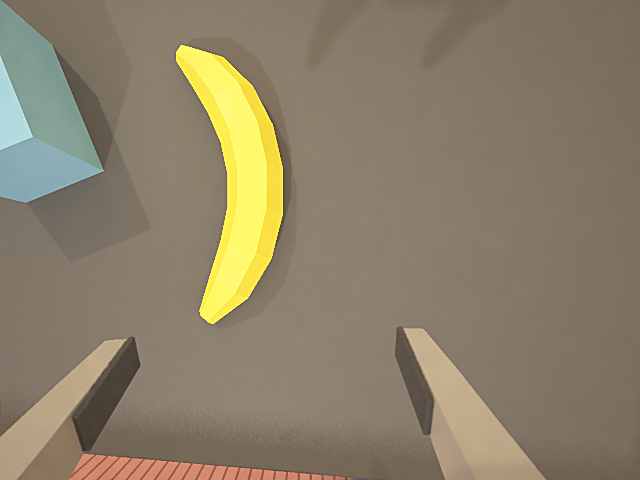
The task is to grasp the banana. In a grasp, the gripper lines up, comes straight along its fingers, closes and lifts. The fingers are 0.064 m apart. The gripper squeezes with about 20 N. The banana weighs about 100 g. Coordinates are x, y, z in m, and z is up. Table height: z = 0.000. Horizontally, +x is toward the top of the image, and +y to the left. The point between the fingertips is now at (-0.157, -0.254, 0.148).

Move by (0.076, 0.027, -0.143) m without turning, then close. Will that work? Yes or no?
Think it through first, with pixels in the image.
Open fingertips: (198, 179) and (299, 177)
Their height above the table: 0.005 m
Way in: clear.
The fingers overlap it by 0.029 m from their tips.
Width at the pads: 0.033 m
Once gripped, the pads press on it head-on.
Weight: about 100 g
Center of mass: (239, 173)
The pads can hold that.
Answer: Yes

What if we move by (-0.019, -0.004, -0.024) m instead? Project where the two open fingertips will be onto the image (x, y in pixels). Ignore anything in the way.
(183, 398) and (391, 389)

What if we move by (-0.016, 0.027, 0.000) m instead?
(20, 417) and (286, 405)

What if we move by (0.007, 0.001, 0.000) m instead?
(133, 321) and (389, 312)
